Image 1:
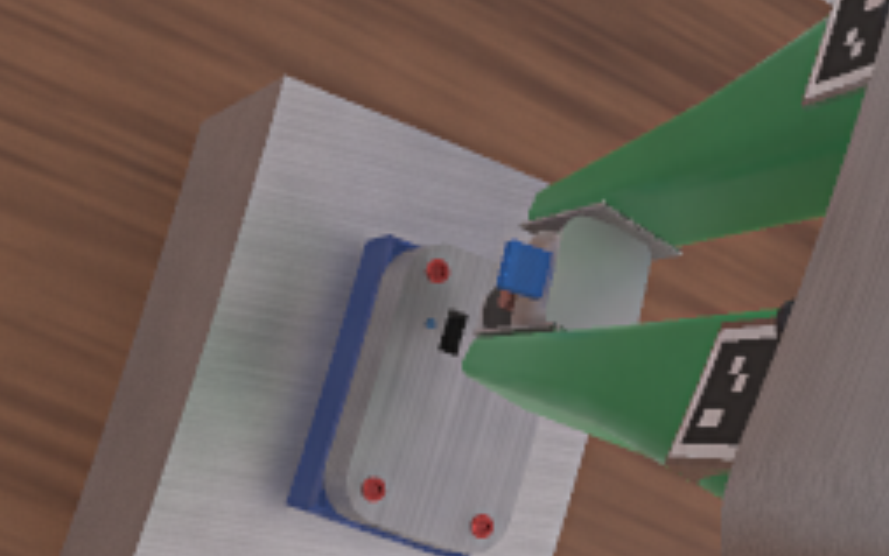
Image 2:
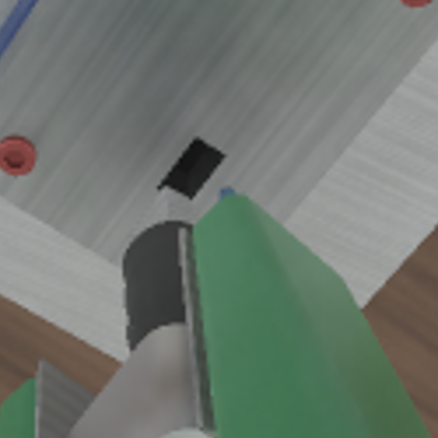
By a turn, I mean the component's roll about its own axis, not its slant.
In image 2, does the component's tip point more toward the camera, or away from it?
away

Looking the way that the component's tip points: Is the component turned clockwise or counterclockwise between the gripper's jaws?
counterclockwise
